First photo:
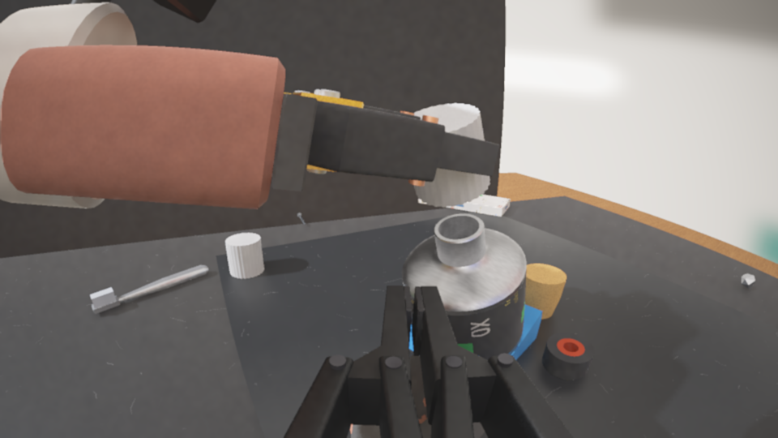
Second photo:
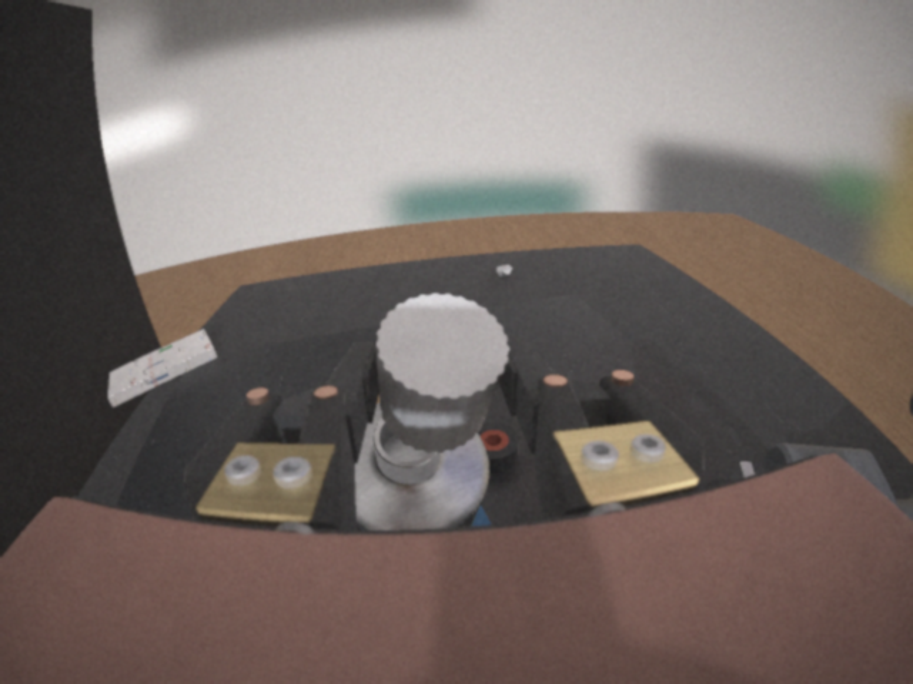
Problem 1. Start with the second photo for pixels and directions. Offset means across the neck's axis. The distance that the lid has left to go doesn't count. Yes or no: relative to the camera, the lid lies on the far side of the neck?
No

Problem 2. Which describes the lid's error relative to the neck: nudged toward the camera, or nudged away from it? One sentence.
It's nudged toward the camera.

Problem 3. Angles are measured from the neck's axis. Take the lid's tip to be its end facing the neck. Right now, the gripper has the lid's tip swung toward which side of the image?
Left

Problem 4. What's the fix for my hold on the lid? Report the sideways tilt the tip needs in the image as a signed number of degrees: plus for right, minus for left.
3°

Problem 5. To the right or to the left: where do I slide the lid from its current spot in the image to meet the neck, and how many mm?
To the left, 8.6 mm

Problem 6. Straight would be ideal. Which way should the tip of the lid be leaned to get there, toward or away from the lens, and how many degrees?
Toward the lens, 4°

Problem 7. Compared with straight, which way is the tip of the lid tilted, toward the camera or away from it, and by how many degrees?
Away from the camera, 4°
